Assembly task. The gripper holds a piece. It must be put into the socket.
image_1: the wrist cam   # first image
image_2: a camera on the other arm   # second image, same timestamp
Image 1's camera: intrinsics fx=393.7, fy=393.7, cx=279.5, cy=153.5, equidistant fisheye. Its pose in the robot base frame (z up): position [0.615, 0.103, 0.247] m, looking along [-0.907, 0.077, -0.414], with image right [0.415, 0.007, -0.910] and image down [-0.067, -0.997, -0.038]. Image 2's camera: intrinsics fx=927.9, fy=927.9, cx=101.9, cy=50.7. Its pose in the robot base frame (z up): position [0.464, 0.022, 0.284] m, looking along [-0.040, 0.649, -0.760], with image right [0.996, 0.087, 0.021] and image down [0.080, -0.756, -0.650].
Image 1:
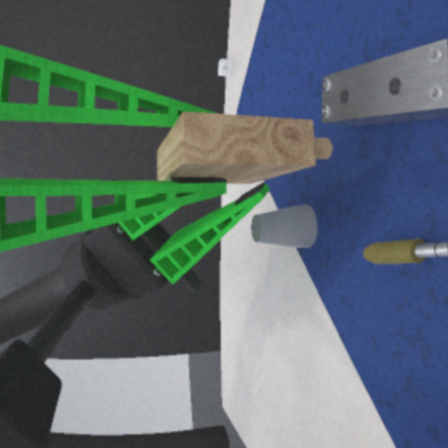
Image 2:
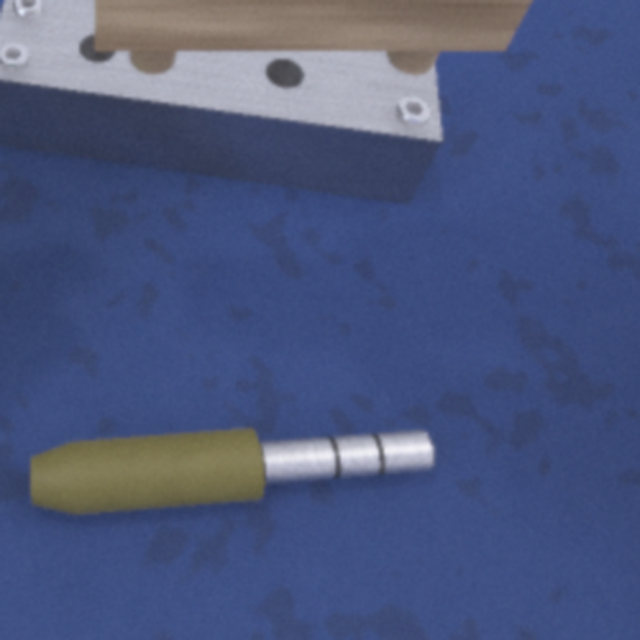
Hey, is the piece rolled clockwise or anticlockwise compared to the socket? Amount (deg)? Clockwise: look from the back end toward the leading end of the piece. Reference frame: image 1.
anticlockwise, 10 deg
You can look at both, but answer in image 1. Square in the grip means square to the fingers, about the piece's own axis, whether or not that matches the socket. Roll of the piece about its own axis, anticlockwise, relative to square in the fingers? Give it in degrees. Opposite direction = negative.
10
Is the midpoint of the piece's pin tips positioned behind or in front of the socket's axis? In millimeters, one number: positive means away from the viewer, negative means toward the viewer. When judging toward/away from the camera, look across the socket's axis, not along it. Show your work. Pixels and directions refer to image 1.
Image 1: leading end at [301, 157], socket at [367, 92]
Image 2: leading end at [281, 59], socket at [190, 60]
Let g be the gap along the axis, d the offset away from image 1's camera, and s the offset downward in image 1
s ≈ 29.6 mm
In image 1 it looks 20.6 mm out along the axis: 0.81 g + 0.59 d - 0.06 s = 20.6
In image 2 it looks 13.3 mm across the axis (right is positive): -0.99 d - 0.1 s = 13.3
Solving: g = 39.6 mm, d = -16.4 mm
Final answer: -16.4
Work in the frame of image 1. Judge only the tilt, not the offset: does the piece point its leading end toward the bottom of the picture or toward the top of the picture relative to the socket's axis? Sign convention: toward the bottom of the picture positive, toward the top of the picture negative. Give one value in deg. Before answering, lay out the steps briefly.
Leading end at [301, 157]
30 mm back along its center line: [223, 156]
If it were straight, that would be at [223, 154]
The difference has a component of 1.1 px toward the bottom of the picture
At about 2.89 px/mm, that's 1.1 / 2.89 = 0.4 mm
Its back end leans asin(0.4 / 30) = 1° that way, so its leading end points toward the top of the picture
Final answer: -1
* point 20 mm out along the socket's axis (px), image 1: [330, 86]
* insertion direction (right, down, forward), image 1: [0.91, 0.04, 0.41]
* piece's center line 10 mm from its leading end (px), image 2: [293, 14]
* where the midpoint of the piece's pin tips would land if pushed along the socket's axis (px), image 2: [244, 200]
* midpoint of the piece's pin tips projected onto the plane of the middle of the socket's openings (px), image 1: [383, 161]
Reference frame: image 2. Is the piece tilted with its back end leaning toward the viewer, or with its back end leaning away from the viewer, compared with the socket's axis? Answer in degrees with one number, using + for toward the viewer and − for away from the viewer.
1
